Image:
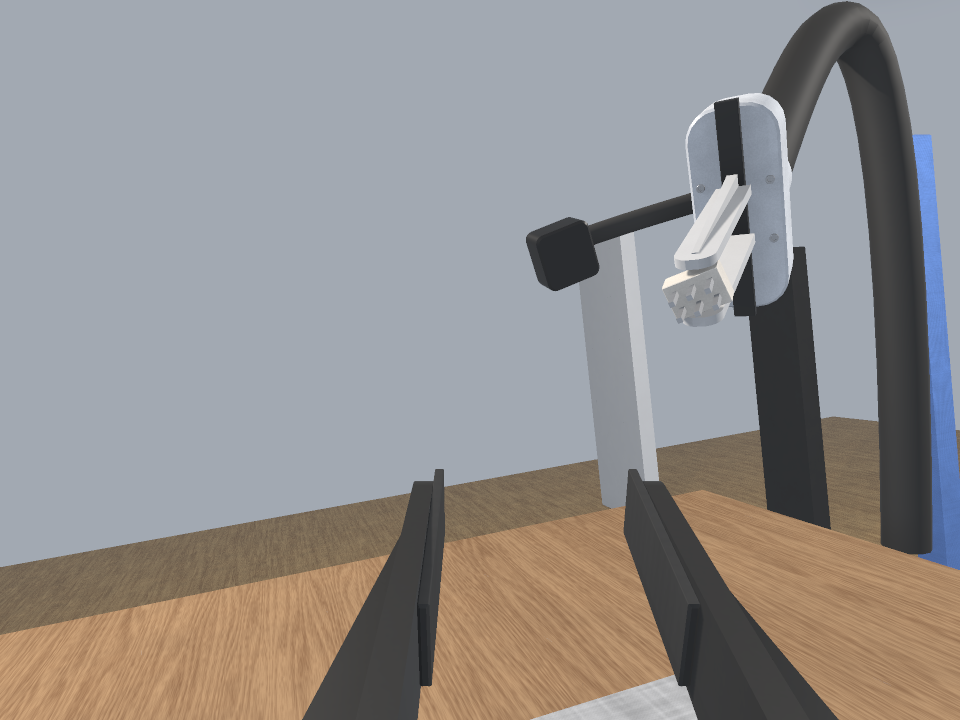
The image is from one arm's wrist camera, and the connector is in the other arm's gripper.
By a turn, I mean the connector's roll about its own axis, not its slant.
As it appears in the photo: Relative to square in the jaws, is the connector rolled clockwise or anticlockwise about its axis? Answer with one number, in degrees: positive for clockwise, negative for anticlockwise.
-17
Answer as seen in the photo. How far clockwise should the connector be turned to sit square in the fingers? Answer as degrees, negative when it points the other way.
+17
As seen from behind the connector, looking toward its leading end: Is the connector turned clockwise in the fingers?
Yes
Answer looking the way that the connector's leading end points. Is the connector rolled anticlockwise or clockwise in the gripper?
Clockwise
